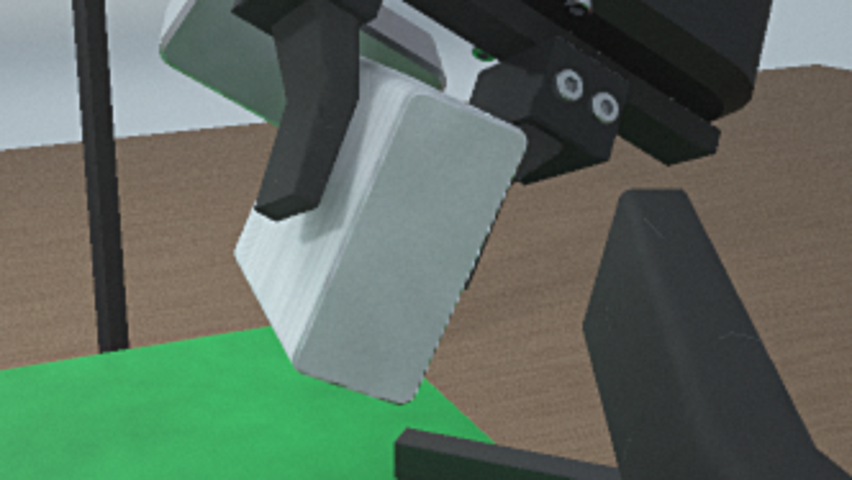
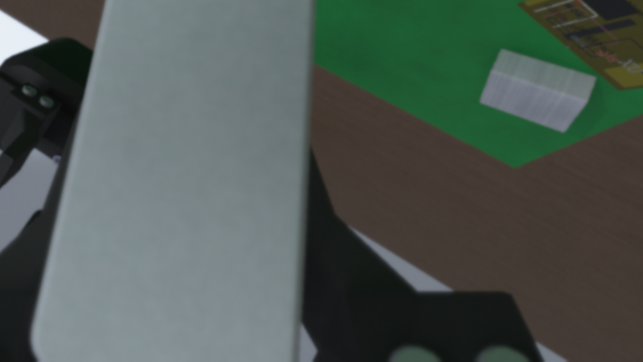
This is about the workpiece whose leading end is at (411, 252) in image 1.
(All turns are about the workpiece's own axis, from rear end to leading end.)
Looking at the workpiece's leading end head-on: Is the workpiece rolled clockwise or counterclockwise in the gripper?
Counterclockwise

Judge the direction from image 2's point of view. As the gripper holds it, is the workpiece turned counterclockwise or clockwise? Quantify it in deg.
Clockwise, 8°

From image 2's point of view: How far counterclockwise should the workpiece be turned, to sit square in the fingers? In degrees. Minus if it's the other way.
8

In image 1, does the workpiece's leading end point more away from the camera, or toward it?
Toward

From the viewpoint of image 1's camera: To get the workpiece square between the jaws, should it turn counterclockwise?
No
